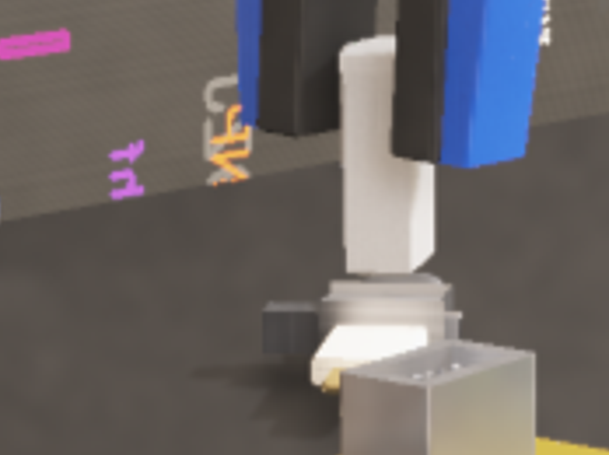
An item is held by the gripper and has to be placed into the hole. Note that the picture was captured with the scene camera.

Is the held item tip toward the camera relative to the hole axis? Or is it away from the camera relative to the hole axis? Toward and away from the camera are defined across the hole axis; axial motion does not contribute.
toward

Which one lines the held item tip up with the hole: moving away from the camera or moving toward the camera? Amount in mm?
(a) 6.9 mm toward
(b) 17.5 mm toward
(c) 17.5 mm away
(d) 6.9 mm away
d

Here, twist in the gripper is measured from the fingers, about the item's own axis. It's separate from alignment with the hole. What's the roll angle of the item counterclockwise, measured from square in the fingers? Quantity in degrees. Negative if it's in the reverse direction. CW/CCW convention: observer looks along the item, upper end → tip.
27

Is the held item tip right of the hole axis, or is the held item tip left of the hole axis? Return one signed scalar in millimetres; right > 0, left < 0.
-5.5

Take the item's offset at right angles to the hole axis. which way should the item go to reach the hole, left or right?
right

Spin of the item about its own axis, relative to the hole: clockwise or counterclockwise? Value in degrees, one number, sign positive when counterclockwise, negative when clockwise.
28

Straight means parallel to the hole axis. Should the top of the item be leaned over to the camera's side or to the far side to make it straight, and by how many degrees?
To the camera's side, 2 degrees.

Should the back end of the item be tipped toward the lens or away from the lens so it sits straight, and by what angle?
Toward the lens, 2°
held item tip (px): [390, 263]
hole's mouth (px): [438, 362]
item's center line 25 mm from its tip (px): [388, 45]
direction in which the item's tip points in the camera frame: [0.00, 0.98, 0.20]
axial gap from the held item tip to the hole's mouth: 13.3 mm
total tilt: 2°
